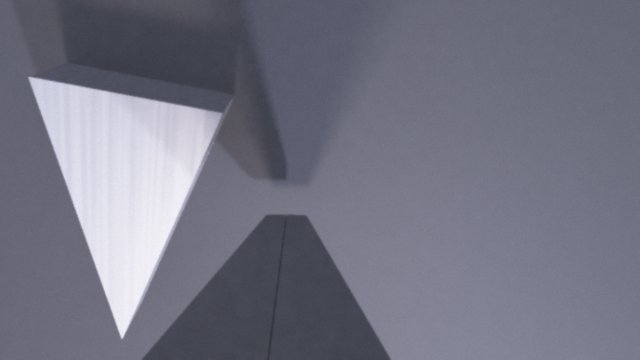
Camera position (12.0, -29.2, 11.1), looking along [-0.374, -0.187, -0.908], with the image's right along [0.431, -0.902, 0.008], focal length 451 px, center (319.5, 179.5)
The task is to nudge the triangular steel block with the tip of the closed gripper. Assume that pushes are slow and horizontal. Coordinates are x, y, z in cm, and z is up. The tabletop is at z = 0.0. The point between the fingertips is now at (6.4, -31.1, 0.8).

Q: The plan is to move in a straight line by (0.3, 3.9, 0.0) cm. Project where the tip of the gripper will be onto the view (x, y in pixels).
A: (146, 151)

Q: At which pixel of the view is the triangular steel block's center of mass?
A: (137, 176)

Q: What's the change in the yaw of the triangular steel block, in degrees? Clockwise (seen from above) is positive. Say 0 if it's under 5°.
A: -30
